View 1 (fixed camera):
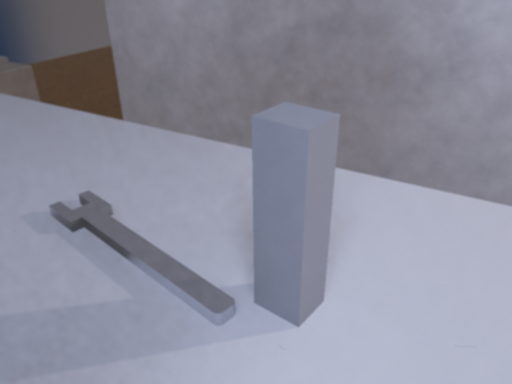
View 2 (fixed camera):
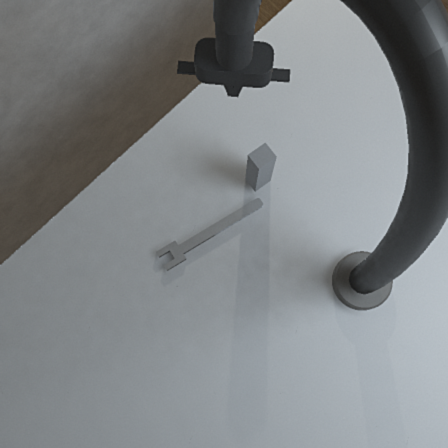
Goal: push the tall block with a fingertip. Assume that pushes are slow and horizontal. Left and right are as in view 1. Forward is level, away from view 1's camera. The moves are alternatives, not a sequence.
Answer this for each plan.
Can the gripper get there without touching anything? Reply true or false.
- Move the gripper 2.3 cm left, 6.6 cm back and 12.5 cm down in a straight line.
false
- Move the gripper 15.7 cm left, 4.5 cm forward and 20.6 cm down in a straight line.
false
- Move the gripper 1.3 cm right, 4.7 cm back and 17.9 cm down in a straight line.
true
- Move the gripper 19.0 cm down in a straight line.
true
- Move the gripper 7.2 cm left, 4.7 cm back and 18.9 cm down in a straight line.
false
